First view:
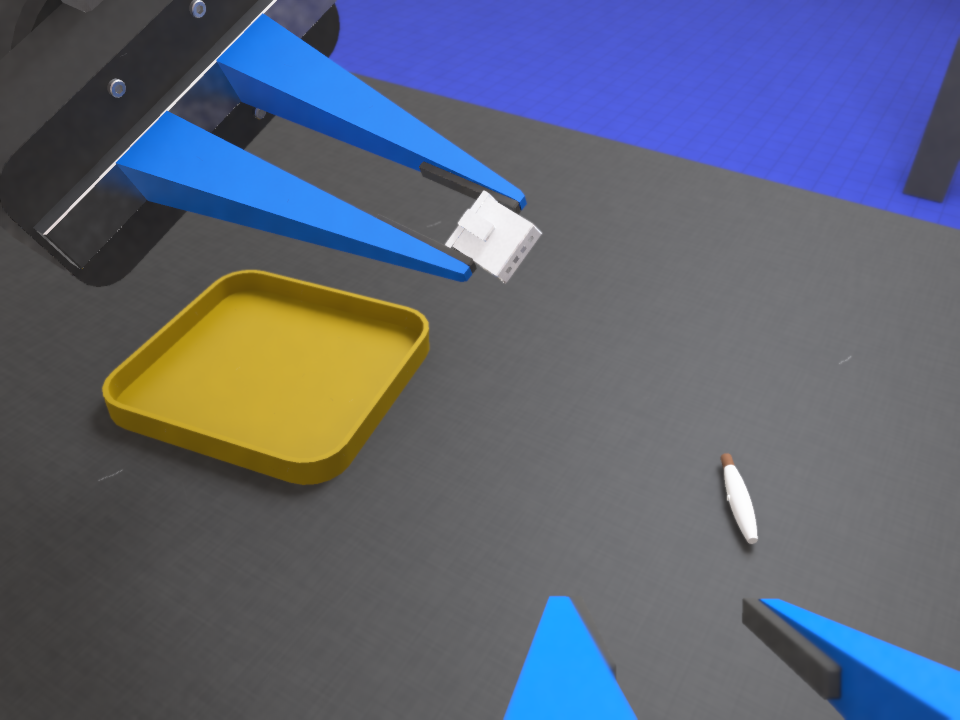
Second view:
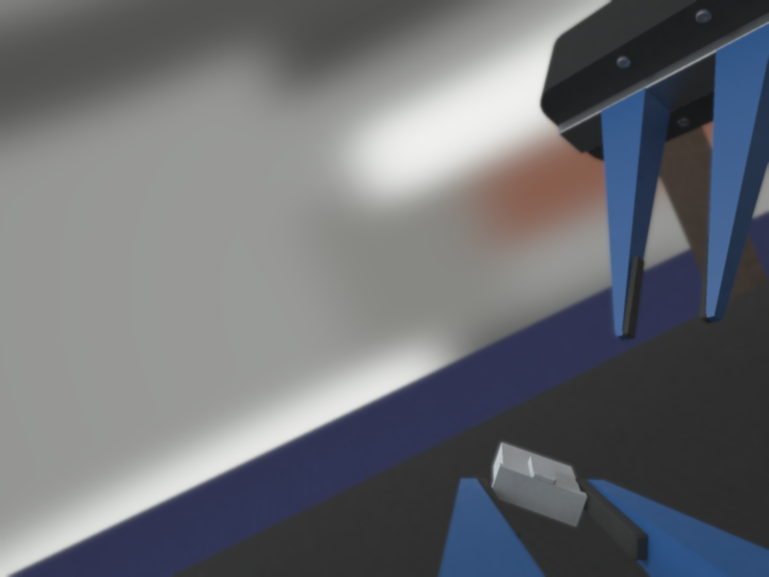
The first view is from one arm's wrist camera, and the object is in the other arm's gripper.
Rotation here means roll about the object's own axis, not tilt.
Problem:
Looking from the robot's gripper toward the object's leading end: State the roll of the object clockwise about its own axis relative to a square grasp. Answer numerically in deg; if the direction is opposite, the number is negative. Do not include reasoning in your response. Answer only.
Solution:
17
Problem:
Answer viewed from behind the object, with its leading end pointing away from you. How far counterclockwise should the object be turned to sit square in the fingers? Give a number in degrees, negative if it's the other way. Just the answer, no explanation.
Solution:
17
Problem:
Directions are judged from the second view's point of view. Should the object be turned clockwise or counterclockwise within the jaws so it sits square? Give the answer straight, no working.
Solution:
Counterclockwise
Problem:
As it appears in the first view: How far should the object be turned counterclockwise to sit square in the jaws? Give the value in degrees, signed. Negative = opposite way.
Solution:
-17
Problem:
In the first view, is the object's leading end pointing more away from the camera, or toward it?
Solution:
Toward
